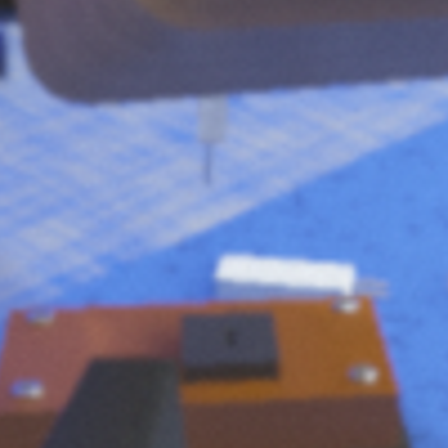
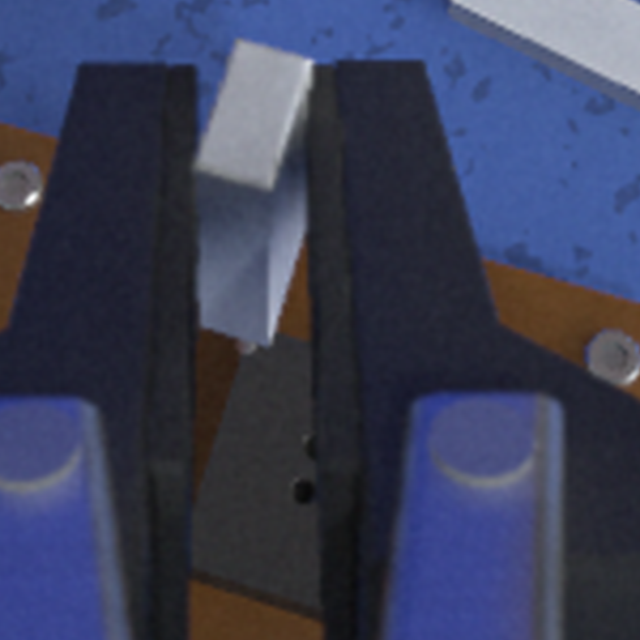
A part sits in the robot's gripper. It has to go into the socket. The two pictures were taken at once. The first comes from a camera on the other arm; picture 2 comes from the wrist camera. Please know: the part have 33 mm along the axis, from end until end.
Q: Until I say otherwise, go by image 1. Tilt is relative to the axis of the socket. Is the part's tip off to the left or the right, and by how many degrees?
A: The left, 2.4°

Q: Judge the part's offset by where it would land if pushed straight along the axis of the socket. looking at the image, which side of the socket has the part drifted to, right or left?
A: left

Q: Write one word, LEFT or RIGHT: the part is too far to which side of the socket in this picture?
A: LEFT

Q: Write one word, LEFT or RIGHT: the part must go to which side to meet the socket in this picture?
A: RIGHT

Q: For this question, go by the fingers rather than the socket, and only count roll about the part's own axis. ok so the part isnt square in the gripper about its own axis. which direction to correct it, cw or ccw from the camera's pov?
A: ccw

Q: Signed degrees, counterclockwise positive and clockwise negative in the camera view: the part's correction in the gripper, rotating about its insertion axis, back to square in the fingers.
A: 17.9°

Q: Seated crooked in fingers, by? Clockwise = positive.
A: +17.9°
